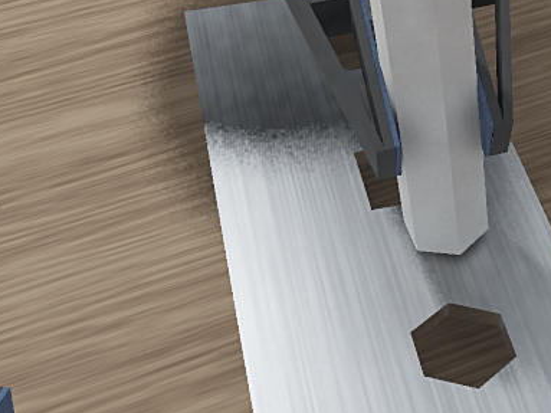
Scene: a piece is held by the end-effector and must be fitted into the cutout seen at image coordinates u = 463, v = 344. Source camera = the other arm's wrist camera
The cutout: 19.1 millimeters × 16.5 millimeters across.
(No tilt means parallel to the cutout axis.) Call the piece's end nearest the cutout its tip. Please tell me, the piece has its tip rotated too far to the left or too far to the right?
Too far to the right.

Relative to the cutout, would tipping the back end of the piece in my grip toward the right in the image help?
Yes

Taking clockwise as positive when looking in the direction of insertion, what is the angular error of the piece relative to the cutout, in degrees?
-3.5°

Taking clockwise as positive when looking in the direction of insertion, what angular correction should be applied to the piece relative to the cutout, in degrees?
3.5°

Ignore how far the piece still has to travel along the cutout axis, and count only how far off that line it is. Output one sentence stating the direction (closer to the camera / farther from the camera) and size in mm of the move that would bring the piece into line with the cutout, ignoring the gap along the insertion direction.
Move it 27 mm closer to the camera.

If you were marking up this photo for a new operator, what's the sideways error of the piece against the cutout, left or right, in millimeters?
Left, 4 mm

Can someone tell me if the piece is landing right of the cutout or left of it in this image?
It's landing left of it.
